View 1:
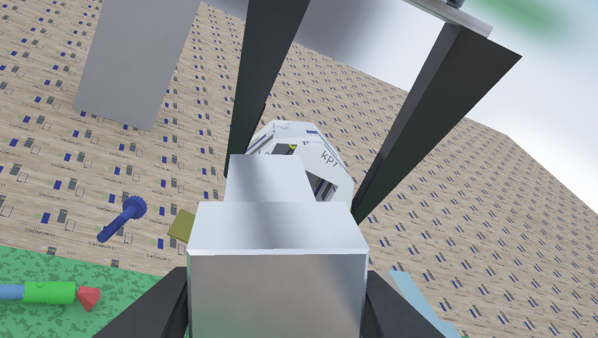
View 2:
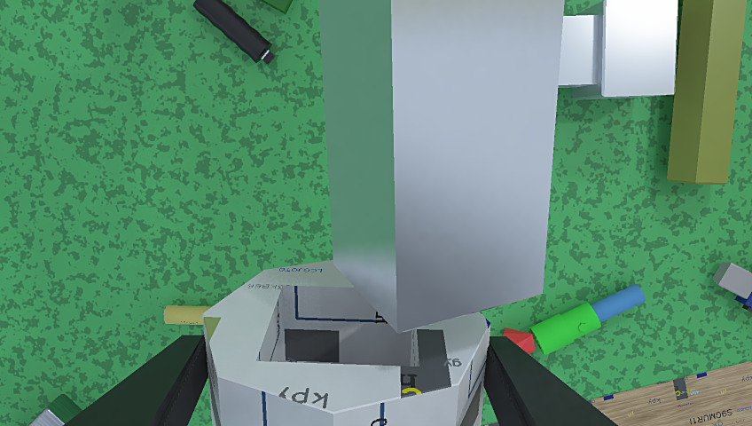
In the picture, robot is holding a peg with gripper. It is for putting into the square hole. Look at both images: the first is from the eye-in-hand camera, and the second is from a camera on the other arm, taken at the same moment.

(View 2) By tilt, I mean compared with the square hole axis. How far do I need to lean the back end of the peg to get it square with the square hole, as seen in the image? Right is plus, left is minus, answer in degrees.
3°
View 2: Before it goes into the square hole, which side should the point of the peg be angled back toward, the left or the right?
It should be angled back toward the left.
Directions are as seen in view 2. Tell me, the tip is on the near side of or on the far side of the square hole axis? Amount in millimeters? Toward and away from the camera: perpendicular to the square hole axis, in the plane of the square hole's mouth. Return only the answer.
near side, 2.5 mm
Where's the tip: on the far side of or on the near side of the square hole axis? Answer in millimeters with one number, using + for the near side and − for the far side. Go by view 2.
2.5
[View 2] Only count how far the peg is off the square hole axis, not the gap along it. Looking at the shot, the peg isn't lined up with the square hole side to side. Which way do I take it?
Left
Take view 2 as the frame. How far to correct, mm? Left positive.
19.0 mm
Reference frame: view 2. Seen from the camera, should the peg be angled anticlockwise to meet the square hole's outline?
No
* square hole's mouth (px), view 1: (295, 199)
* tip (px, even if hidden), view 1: (264, 186)
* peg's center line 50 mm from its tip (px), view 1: (268, 228)
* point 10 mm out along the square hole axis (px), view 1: (296, 206)
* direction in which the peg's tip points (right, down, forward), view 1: [-0.09, -0.29, 0.95]
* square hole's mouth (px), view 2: (343, 321)
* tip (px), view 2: (431, 281)
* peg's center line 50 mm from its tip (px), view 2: (432, 37)
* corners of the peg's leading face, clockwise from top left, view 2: (337, 267), (456, 241), (537, 295), (399, 333)
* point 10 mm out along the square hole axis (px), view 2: (343, 281)
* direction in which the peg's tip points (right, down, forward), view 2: [0.03, 0.94, 0.35]
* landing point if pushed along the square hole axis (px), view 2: (428, 330)
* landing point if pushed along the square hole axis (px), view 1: (264, 179)
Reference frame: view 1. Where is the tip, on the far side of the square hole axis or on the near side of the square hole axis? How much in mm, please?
near side, 11.9 mm
